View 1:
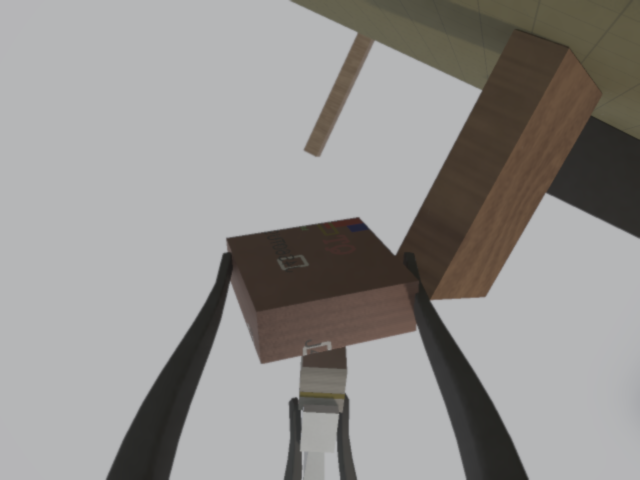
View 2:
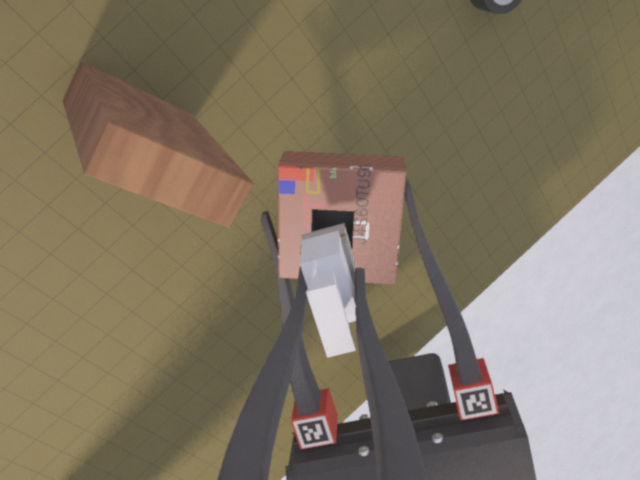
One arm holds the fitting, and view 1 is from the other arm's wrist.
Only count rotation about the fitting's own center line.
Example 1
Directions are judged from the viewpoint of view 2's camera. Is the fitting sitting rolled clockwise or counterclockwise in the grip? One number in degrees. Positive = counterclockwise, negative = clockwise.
18
